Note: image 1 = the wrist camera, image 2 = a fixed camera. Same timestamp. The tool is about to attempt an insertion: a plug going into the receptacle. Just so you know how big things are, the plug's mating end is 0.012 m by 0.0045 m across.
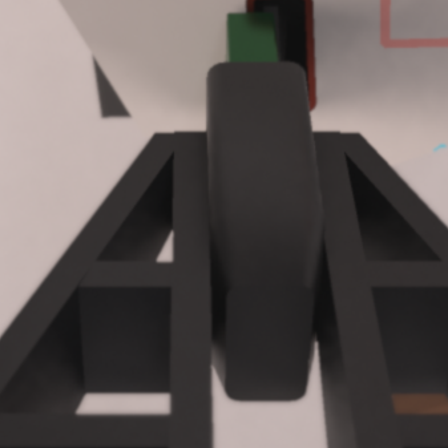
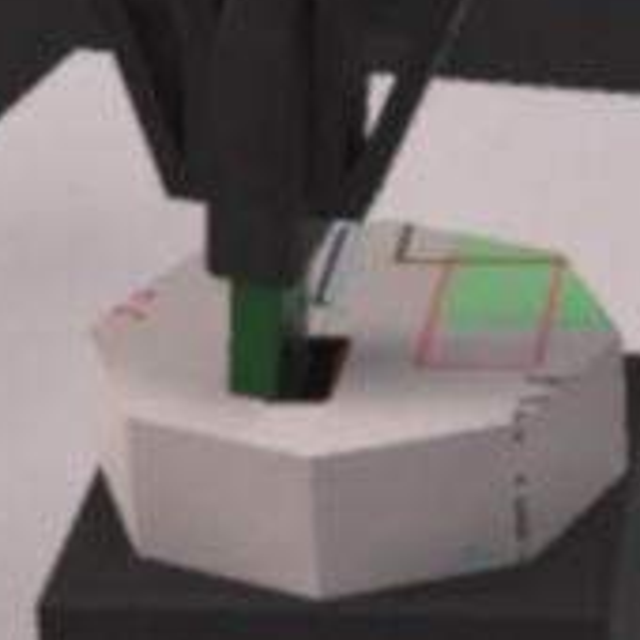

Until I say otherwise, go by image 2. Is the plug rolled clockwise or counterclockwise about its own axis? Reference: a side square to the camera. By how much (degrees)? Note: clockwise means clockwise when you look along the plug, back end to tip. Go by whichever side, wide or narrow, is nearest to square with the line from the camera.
14° clockwise

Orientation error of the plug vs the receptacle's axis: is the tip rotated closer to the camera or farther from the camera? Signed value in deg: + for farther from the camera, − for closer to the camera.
1

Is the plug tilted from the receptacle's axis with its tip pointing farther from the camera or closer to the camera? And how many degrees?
1° farther

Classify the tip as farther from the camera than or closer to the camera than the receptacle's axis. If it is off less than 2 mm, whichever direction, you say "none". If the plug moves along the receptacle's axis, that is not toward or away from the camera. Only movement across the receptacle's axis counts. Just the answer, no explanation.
none

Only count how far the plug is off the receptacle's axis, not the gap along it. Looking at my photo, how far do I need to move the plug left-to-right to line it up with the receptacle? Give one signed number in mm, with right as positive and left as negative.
+3.4 mm

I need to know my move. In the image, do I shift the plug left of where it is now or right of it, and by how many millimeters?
Right of it, 3.4 mm

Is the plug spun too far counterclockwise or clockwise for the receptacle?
Clockwise

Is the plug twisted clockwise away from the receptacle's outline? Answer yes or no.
Yes

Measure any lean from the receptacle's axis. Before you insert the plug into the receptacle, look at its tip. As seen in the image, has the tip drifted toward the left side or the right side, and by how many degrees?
The left side, 6 degrees

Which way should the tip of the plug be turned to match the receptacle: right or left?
Right
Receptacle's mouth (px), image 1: (281, 53)
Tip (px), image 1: (248, 65)
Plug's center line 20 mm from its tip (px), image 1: (257, 189)
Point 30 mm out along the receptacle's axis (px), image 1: (265, 254)
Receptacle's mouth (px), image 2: (306, 369)
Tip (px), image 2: (268, 369)
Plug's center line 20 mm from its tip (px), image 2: (275, 164)
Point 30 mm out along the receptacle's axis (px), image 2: (284, 56)
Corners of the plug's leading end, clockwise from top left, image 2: (261, 337), (309, 344), (275, 403), (226, 396)
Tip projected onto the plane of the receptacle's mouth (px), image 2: (268, 373)
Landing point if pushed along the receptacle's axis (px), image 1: (248, 63)

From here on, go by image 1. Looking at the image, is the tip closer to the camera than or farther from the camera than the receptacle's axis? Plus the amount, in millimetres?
1.4 mm farther
